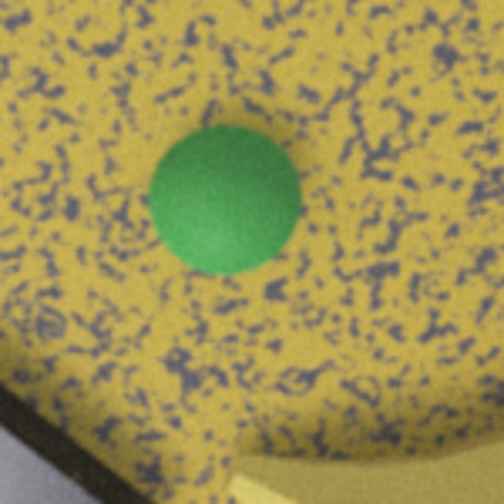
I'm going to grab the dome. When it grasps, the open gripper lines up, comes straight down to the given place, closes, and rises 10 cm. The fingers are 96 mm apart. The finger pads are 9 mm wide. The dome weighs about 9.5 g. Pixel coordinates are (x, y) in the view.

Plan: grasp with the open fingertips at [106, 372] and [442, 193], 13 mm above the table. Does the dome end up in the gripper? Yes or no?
No
